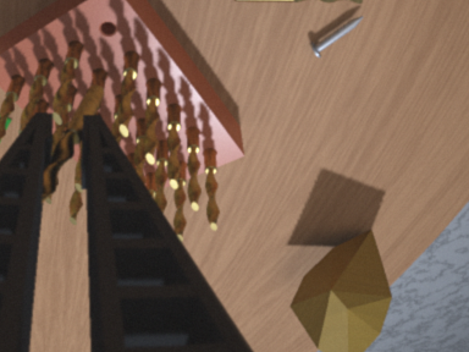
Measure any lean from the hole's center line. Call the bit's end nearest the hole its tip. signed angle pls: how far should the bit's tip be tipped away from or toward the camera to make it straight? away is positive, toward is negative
-4°

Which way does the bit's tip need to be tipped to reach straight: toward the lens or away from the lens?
Toward the lens, by 4°.

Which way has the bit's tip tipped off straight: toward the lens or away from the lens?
Away from the lens, by 4°.

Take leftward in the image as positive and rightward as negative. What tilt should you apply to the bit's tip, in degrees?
11°

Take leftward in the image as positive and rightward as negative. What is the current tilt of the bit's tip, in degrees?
-11°

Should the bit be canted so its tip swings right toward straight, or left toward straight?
Left
